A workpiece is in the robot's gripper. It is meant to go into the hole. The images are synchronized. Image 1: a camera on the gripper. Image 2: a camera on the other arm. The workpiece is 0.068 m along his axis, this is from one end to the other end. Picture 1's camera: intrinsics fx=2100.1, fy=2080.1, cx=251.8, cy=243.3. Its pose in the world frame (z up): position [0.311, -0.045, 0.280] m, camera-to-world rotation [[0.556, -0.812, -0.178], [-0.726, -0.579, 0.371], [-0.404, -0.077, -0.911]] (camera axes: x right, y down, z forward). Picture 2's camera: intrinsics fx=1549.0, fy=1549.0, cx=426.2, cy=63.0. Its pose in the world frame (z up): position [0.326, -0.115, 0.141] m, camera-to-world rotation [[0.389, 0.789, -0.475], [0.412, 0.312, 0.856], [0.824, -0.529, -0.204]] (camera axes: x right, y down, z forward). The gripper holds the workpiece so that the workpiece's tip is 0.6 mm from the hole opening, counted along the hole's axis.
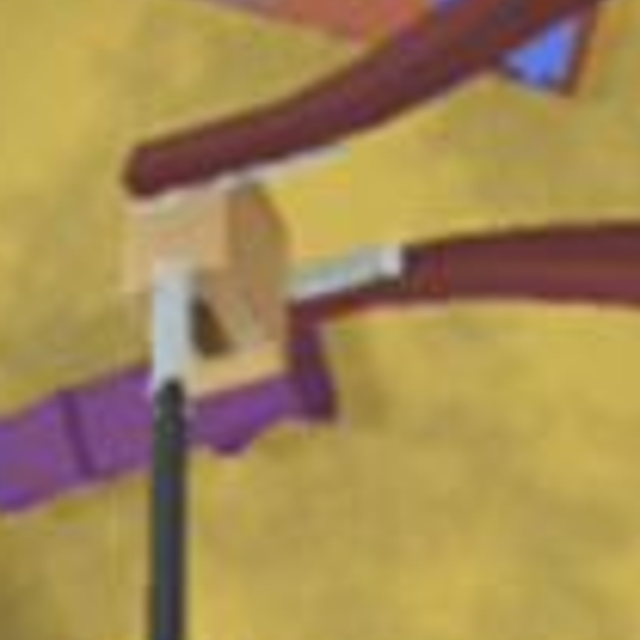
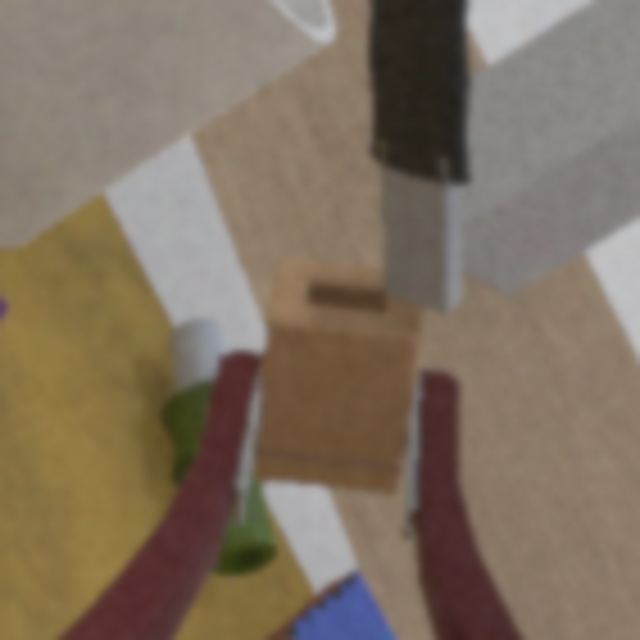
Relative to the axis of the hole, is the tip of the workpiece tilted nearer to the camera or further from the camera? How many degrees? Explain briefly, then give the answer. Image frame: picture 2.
If it were straight, the workpiece would be seen about 53° from end-on
It's seen about 53° from end-on
Its back end leans 53 - 53 = 0°
Answer: 0°
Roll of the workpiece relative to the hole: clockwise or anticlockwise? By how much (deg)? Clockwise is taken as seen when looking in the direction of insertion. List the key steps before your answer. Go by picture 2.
Across its tip, its midline runs from [391, 287] to [454, 308]
Matched to the hole, that would run from [386, 297] to [458, 298]
So it's rolled about 29° clockwise
Answer: 29° clockwise
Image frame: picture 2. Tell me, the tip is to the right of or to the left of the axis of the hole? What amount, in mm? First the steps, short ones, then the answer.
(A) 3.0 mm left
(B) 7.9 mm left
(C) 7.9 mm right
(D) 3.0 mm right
Tip at [422, 298], hole at [348, 295]
Gap along the axis ≈ 0.6 mm
Pushed straight in, it lands at [421, 302]
Its miss has a component of 73.8 px to the right
Scale that way ≈ 9.31 px/mm
Offset = 73.8 / 9.31 = 7.9 mm
Answer: C
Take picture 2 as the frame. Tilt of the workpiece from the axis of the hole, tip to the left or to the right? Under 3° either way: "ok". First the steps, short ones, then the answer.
Tip at [422, 298]
30 mm back along its center line: [418, 51]
If it were straight, that would be at [456, 54]
The difference has a component of 38.8 px to the left
At about 10.21 px/mm, that's 38.8 / 10.21 = 3.8 mm
Its back end leans asin(3.8 / 30) = 7° that way, so its tip points to the right
Answer: Right
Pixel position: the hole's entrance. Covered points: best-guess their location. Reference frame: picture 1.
[204, 332]
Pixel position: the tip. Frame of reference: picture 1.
[170, 283]
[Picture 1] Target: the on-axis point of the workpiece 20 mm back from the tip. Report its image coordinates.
[168, 444]
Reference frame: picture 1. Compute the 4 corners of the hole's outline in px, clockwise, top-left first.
[168, 308], [204, 298], [238, 356], [204, 366]
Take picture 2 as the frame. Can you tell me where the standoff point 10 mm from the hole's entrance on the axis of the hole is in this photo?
[357, 218]
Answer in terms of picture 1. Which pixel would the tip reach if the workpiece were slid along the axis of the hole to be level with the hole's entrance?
[171, 279]
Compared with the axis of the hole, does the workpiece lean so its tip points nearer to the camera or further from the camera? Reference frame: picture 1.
Nearer
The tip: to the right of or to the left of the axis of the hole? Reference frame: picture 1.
Left
